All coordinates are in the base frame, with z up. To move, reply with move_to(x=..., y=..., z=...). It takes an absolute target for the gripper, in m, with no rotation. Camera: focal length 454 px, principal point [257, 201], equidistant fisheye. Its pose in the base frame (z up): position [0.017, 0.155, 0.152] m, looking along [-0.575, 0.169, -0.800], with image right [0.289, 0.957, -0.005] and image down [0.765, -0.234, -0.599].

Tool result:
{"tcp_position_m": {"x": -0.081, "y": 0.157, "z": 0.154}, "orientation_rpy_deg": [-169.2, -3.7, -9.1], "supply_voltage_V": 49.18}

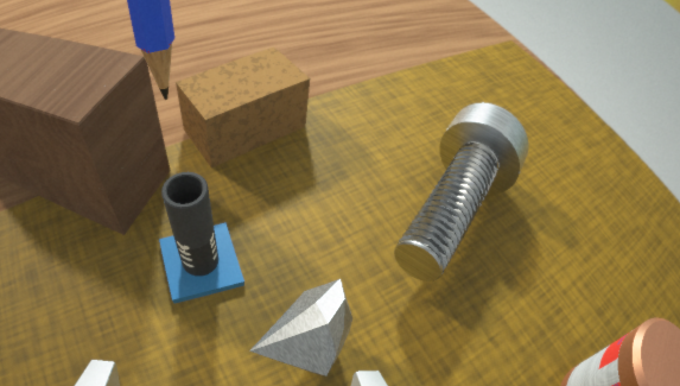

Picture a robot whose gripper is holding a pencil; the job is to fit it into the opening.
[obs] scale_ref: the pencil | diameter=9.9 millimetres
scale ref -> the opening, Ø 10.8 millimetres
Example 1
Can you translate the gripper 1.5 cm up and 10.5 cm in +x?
move_to(x=0.024, y=0.157, z=0.169)
